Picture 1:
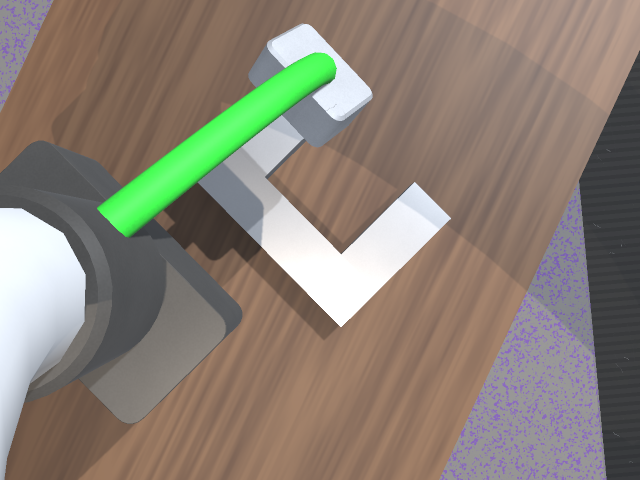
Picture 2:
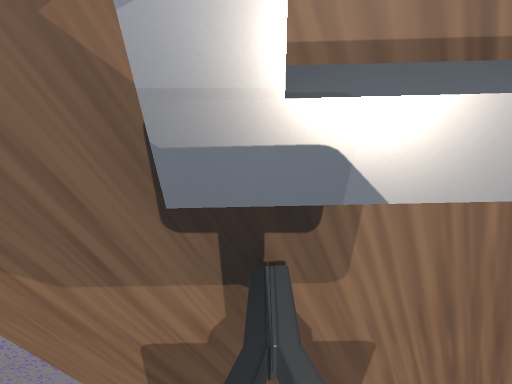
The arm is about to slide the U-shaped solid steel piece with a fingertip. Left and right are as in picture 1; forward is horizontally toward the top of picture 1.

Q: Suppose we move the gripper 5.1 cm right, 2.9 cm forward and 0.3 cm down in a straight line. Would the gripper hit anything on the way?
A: Yes.
